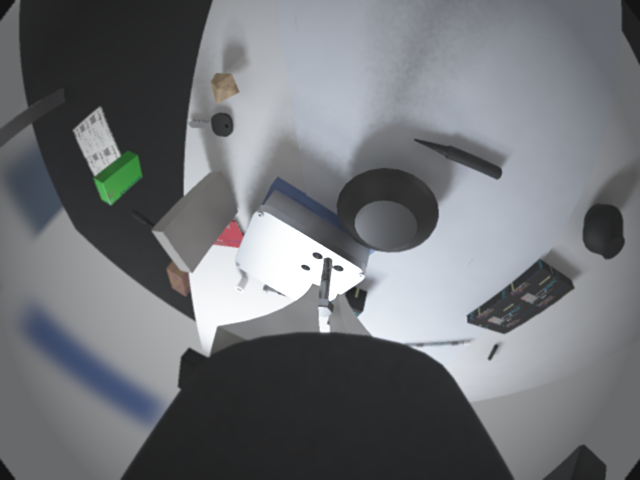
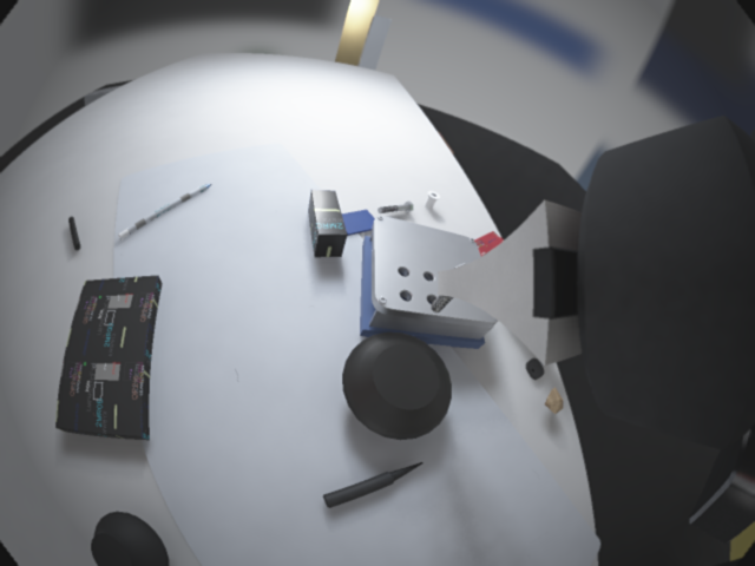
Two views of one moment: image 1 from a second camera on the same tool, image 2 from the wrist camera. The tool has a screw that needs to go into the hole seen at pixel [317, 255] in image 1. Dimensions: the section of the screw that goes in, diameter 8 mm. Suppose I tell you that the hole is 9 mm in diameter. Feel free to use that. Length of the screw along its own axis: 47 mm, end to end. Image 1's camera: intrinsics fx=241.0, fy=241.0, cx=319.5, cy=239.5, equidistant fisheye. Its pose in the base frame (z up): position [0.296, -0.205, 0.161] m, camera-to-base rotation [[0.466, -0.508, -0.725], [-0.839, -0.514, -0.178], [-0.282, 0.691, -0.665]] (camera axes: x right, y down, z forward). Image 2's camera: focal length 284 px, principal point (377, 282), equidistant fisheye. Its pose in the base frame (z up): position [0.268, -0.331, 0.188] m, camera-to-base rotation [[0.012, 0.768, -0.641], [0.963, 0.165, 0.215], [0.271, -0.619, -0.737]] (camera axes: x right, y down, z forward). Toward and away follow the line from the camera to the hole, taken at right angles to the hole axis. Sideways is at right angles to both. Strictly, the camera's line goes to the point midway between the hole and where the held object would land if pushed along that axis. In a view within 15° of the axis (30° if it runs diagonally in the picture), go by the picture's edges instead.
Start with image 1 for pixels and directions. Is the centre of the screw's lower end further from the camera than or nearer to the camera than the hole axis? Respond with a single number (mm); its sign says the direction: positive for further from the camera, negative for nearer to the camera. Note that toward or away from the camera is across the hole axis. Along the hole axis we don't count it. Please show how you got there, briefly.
Image 1: leading end at (328, 260), hole at (317, 255)
Image 2: leading end at (435, 307), hole at (432, 299)
Let g be the gap along the axis, d the offset away from image 1's camera, and s the offset to the right in image 1
s ≈ 9.0 mm
In image 1 it looks 0.1 mm out along the axis: 0.79 g + 0.61 d - 0.02 s = 0.1
In image 2 it looks 4.8 mm across the axis (right is positive): -0.78 d - 0.62 s = 4.8
Solving: g = 10.6 mm, d = -13.3 mm
Answer: -13.3
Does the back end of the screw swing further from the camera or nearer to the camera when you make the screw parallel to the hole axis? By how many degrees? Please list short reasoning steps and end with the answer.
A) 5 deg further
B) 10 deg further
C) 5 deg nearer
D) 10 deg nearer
Leading end at (328, 260)
30 mm back along its center line: (324, 291)
If it were straight, that would be at (316, 293)
The difference has a component of 3.8 px nearer to the camera
At about 0.75 px/mm, that's 3.8 / 0.75 = 5.1 mm
Its back end leans asin(5.1 / 30) = 10° that way, so its leading end points further from the camera
Answer: B
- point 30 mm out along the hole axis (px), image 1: (305, 285)
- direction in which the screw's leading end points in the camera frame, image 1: [0.11, -0.62, 0.78]
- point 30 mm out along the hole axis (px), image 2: (451, 273)
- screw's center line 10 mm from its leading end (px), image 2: (441, 301)
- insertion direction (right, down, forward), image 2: [-0.27, 0.62, 0.74]
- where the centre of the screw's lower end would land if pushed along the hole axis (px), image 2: (429, 316)
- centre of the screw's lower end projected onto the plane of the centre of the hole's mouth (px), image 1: (331, 250)
